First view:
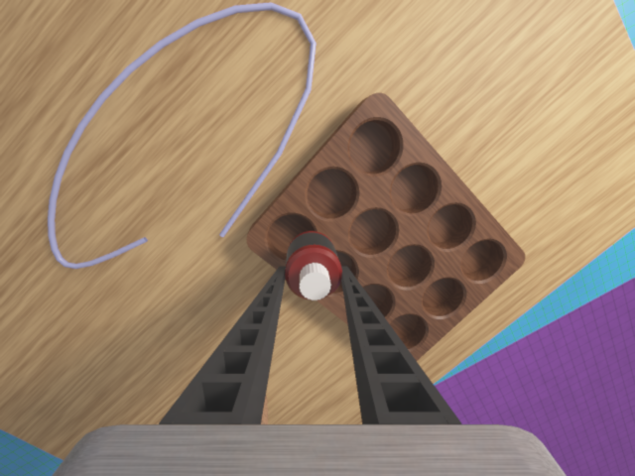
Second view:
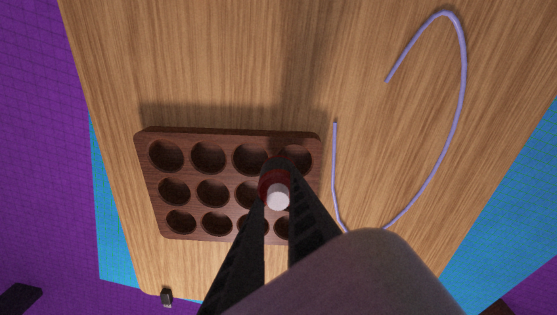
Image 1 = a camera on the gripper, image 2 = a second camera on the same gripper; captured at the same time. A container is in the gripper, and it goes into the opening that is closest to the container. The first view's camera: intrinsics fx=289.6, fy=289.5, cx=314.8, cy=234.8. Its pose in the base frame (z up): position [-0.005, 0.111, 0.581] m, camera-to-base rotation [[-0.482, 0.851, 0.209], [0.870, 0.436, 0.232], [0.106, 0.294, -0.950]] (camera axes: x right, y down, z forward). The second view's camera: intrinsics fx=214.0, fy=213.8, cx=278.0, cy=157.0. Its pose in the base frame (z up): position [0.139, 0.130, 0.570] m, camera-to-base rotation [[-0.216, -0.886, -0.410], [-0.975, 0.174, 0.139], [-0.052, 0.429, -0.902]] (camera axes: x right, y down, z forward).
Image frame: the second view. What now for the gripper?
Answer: Swing the container's back end 2° away from the camera, pivoting on its leading end. Shift the container 14 mm right and 4 mm towards the camera. Then guide it straight in.
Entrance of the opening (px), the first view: [291, 238]
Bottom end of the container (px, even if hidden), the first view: [311, 253]
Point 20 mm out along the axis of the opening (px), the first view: [292, 248]
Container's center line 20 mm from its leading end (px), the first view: [312, 264]
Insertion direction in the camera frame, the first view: [-0.11, -0.29, 0.95]
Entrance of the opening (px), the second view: [294, 161]
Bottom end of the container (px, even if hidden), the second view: [278, 170]
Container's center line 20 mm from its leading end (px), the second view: [278, 181]
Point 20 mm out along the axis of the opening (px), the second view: [294, 172]
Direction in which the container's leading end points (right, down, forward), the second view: [0.02, -0.40, 0.92]
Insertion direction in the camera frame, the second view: [0.05, -0.43, 0.90]
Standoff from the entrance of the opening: 12 mm
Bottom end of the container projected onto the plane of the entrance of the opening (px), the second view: [279, 164]
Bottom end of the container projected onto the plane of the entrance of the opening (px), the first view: [309, 247]
